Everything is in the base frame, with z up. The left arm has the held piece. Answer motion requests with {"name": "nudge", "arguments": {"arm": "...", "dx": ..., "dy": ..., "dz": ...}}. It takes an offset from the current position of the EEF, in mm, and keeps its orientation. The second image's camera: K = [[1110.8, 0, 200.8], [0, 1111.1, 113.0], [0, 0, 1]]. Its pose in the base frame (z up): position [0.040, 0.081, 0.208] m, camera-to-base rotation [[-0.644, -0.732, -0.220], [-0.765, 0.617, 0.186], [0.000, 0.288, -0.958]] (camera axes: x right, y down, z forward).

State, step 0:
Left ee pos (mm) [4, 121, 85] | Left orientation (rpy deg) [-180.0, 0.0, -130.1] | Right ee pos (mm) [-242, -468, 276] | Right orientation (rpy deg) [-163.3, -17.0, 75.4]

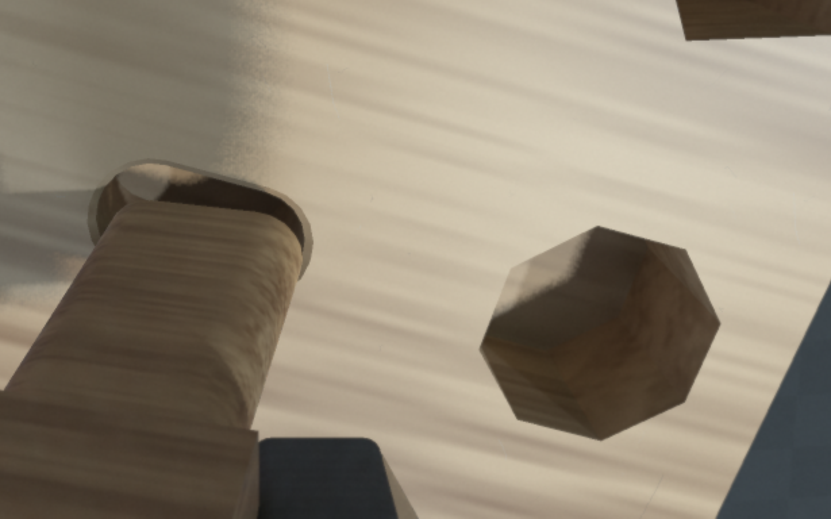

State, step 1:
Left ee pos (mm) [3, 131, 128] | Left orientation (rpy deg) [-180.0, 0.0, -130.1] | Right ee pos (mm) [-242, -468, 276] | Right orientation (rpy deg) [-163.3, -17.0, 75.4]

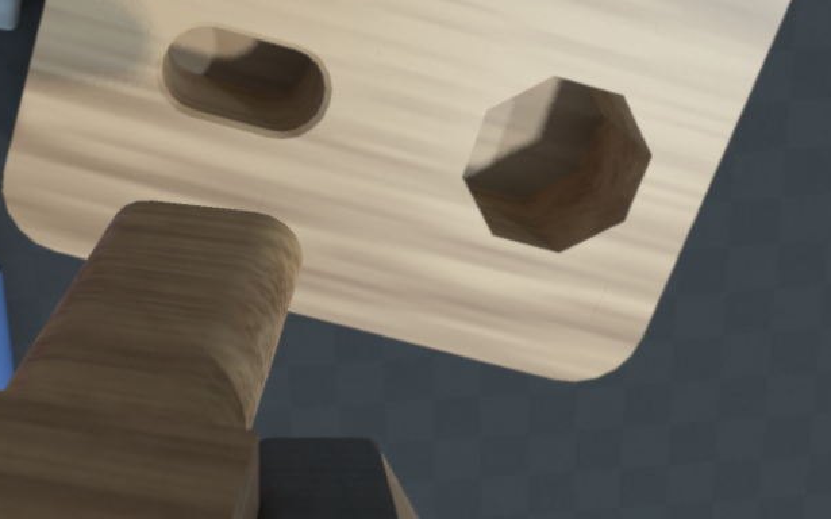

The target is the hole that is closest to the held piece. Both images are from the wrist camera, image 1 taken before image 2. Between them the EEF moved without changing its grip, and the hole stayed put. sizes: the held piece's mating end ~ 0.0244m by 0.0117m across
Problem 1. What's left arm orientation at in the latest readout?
[-180.0, 0.0, -130.1]
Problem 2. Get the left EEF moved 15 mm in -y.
{"name": "nudge", "arguments": {"arm": "left", "dx": 0, "dy": -15, "dz": 0}}
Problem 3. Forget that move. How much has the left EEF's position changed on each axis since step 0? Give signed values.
[-1, 10, 43]
